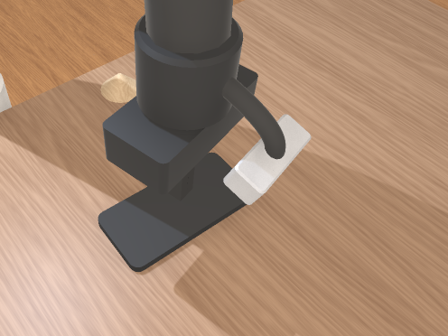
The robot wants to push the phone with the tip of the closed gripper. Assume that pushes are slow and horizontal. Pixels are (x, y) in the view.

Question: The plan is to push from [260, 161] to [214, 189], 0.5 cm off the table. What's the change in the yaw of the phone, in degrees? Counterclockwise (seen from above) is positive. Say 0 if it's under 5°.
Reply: 0

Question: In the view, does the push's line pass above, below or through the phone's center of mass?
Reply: Through it
